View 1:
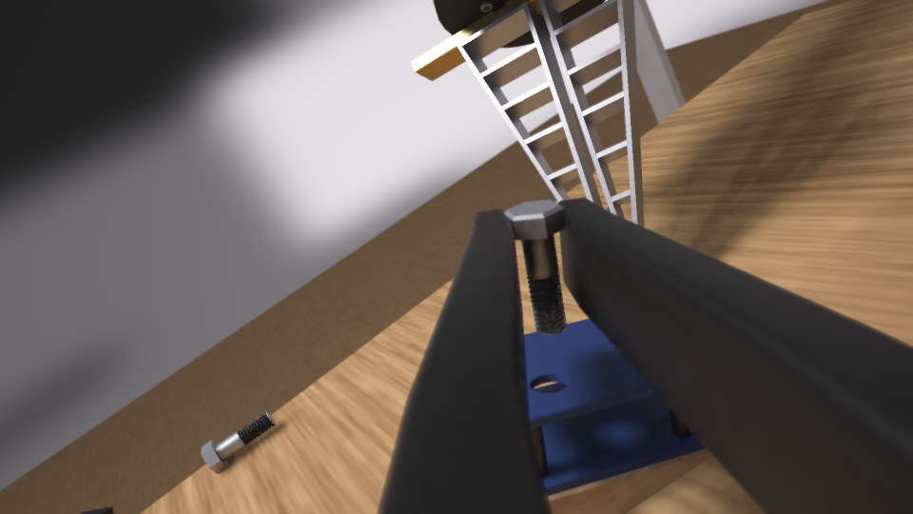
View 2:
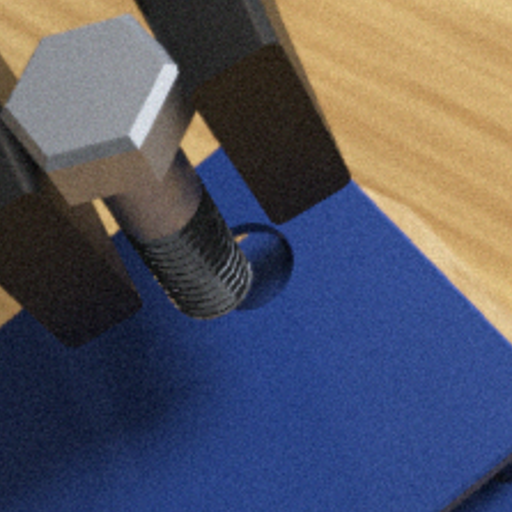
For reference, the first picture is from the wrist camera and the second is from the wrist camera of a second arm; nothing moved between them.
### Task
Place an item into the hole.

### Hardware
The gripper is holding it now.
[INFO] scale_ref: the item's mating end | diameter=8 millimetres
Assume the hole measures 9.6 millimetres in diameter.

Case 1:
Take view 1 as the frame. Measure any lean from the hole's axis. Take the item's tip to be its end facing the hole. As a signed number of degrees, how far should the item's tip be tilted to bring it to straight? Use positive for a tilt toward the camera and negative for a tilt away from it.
+4°
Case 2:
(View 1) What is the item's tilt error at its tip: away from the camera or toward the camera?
The tip is off by 4° away from the camera.
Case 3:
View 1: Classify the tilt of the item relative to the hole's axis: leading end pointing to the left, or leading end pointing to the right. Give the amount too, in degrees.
1° right
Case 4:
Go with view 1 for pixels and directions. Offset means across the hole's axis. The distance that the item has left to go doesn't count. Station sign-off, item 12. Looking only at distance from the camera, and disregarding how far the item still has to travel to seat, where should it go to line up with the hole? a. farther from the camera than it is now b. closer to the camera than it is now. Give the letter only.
b
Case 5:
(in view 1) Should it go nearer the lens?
Yes
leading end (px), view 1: (551, 328)
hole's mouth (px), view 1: (549, 383)
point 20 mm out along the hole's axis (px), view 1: (538, 307)
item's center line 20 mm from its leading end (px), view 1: (539, 253)
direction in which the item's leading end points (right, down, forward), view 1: [0.18, 0.93, 0.33]
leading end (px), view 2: (211, 283)
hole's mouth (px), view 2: (246, 266)
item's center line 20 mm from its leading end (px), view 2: (137, 167)
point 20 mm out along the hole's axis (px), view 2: (184, 171)
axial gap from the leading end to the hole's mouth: 11.5 mm
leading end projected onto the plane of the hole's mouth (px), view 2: (246, 331)
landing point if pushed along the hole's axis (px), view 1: (556, 369)
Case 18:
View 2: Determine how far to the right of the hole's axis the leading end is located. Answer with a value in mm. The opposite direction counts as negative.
-0.2
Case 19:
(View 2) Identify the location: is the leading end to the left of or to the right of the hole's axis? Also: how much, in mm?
0.2 mm left
